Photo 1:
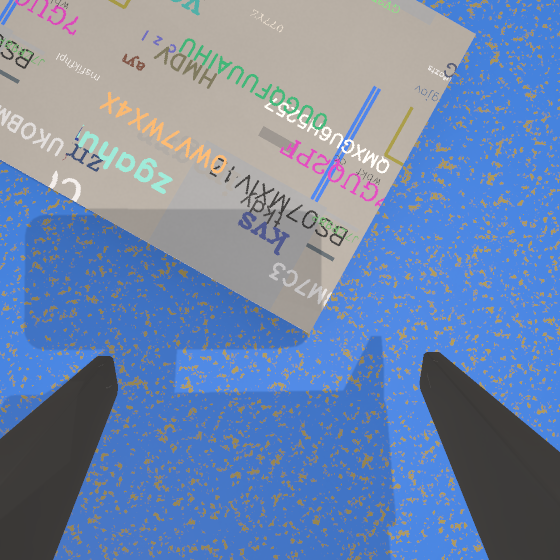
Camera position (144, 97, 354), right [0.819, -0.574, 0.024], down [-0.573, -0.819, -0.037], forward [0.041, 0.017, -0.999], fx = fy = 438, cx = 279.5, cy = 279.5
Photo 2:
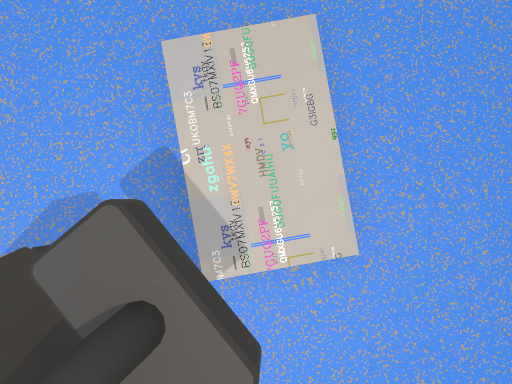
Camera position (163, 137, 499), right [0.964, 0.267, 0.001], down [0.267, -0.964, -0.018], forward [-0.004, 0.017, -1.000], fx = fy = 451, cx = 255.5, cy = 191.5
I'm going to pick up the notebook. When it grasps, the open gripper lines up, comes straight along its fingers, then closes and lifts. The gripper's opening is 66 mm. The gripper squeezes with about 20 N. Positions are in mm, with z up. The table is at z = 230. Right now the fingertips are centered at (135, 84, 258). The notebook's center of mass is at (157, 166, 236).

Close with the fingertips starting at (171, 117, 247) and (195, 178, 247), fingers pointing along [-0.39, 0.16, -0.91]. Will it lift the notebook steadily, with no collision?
No.
